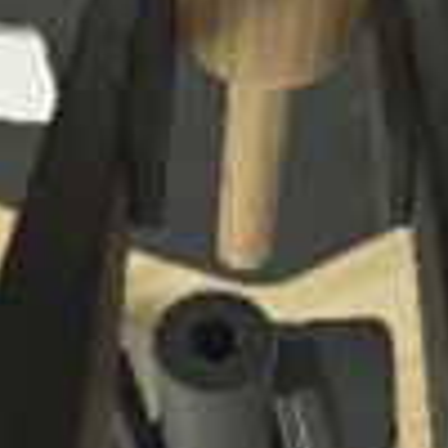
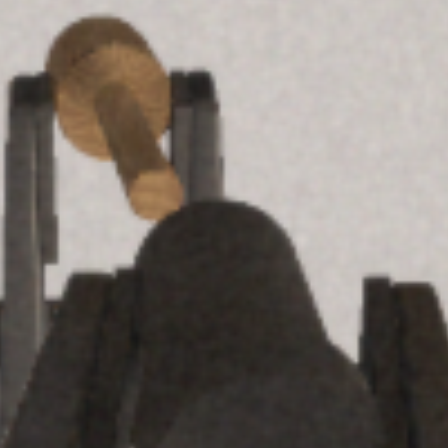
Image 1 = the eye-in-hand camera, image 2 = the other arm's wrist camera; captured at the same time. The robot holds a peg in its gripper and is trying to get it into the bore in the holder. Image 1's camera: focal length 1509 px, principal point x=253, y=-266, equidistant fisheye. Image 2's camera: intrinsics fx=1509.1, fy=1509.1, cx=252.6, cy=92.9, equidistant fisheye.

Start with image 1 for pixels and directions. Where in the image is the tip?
x=244, y=247

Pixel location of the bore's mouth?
x=214, y=338

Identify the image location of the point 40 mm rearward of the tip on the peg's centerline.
x=265, y=40

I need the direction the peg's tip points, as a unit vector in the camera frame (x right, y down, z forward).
[-0.05, 0.73, 0.68]

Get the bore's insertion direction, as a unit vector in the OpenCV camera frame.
[0.01, 0.79, 0.61]

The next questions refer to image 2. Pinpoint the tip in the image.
x=155, y=195

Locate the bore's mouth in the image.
x=215, y=275

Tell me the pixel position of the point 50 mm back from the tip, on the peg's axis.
x=110, y=94

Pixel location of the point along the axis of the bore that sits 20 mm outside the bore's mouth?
x=195, y=194

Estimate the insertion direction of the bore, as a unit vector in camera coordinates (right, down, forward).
[0.12, 0.30, -0.95]

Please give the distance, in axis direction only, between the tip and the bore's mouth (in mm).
22.7 mm

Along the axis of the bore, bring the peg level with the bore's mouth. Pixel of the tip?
x=171, y=287

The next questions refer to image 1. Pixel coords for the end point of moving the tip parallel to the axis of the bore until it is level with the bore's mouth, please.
x=247, y=346

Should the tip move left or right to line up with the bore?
Left

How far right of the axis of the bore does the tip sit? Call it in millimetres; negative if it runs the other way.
+4.0

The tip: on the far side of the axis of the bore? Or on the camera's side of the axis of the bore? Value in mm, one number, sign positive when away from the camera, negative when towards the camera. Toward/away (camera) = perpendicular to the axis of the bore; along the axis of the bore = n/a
-1.2

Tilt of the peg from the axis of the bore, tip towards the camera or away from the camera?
Away

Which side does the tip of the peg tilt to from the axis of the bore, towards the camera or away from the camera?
Away

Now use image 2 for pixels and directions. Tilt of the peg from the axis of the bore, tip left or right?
Right

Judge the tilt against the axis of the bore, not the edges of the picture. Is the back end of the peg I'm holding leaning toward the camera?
No.

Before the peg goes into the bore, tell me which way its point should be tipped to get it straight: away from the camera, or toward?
Away
